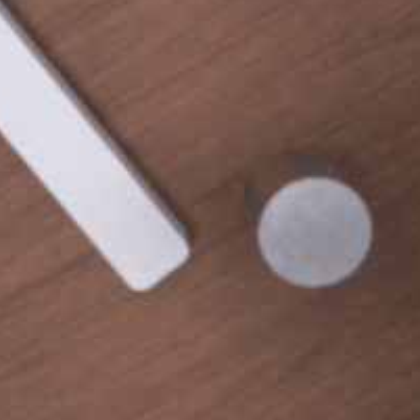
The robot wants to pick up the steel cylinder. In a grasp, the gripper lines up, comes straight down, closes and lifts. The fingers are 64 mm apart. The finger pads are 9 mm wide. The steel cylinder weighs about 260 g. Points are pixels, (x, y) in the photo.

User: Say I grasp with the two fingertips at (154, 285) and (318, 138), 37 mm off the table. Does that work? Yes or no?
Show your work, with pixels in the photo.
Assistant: Way in: clear.
The fingers overlap it by 6 mm from their tips.
They only catch its edge, so the first finger pushes it aside.
Answer: No
